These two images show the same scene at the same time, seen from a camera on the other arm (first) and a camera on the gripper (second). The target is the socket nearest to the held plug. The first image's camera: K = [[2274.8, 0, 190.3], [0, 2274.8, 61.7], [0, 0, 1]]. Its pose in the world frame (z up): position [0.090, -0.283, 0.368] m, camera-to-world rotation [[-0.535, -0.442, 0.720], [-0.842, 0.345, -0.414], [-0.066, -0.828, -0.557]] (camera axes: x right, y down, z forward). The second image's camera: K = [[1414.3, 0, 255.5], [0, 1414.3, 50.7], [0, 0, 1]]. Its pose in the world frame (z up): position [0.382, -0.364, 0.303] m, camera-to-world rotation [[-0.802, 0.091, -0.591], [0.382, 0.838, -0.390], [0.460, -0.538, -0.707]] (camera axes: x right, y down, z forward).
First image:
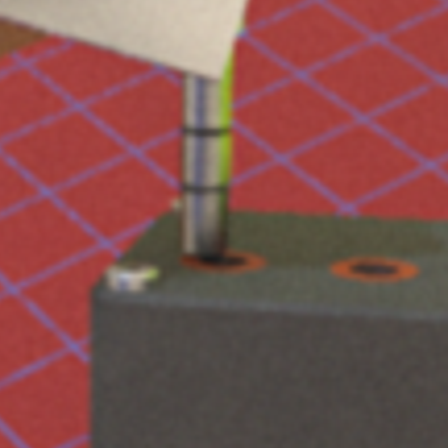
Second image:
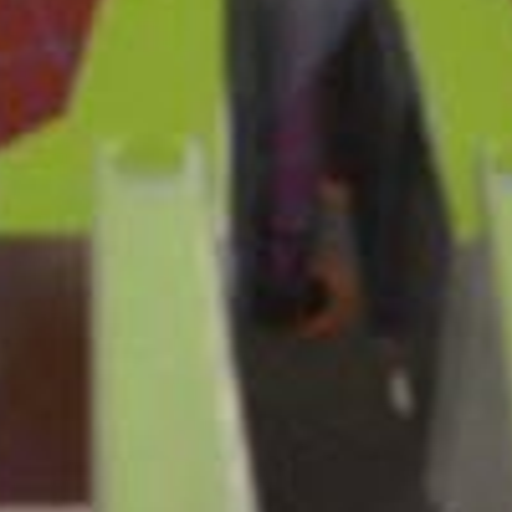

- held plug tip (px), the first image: [204, 256]
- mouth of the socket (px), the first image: [222, 261]
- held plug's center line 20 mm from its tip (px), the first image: [206, 105]
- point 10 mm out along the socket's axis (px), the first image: [224, 186]
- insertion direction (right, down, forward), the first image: [-0.01, 0.99, 0.14]
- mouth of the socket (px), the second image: [299, 294]
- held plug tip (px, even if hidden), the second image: [278, 311]
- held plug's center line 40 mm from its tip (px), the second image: [301, 51]
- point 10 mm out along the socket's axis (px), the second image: [305, 239]
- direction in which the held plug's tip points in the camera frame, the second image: [-0.04, 0.70, 0.71]
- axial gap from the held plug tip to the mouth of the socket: 0.2 mm
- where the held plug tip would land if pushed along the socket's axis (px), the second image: [278, 311]
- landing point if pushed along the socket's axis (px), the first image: [204, 257]
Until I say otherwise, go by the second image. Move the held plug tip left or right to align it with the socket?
right
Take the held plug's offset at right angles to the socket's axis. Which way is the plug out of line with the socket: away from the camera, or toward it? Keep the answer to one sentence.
It is out of line toward the camera.
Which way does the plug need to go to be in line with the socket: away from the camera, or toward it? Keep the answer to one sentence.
It needs to go away from the camera.
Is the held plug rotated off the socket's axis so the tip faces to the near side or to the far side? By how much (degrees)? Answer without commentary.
0°
